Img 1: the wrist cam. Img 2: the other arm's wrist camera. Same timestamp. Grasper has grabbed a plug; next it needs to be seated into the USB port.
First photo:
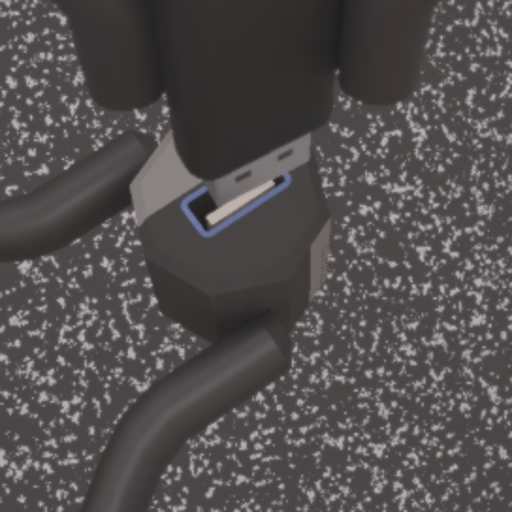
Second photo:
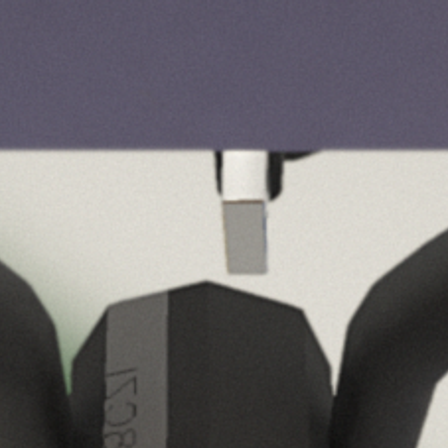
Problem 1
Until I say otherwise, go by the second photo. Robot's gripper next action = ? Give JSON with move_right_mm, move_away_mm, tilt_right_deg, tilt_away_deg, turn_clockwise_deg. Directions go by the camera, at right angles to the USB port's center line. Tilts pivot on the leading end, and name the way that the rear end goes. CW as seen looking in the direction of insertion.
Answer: {"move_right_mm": -4.6, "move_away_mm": -0.5, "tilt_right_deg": -2, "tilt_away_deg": 0, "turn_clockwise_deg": -6}
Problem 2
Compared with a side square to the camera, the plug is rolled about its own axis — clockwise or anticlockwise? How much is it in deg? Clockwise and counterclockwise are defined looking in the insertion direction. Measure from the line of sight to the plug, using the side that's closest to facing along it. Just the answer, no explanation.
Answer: 3 deg clockwise
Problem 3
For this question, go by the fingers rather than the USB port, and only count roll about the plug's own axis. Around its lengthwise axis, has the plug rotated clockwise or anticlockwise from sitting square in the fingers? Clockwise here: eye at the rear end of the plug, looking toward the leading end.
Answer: anticlockwise
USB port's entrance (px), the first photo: [236, 192]
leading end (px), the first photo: [254, 168]
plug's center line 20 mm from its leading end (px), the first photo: [253, 93]
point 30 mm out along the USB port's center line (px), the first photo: [224, 81]
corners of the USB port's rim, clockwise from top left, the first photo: [185, 204], [265, 152], [286, 180], [206, 233]
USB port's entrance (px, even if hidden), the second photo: [202, 358]
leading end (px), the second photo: [245, 240]
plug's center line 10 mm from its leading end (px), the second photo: [247, 168]
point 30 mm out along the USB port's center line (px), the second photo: [201, 134]
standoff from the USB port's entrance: 15.4 mm
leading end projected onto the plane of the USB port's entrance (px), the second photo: [248, 360]
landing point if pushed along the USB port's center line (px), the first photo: [258, 219]
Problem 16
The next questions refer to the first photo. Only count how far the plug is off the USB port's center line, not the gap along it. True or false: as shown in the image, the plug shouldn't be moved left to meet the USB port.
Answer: False
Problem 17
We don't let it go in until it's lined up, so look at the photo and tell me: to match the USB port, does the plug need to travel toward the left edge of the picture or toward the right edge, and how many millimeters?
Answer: Toward the left edge, 2.5 mm
